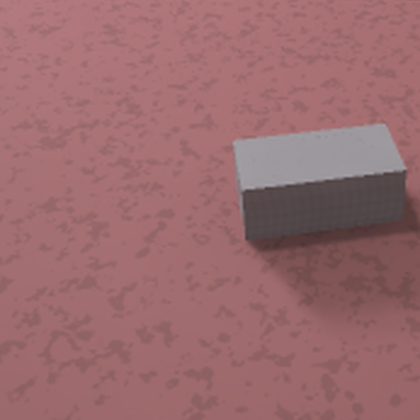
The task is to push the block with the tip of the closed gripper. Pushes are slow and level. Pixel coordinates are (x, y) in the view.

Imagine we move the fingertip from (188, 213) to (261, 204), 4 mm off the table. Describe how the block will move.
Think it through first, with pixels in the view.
In the view, it goes mostly right.
The center of mass is at (317, 180). Projected to the push's height, it's at (318, 196).
The push's line passes through the center of mass.
Pushing right, through the center of mass, slides it with almost no turn.
Answer: It slides along with almost no turn.
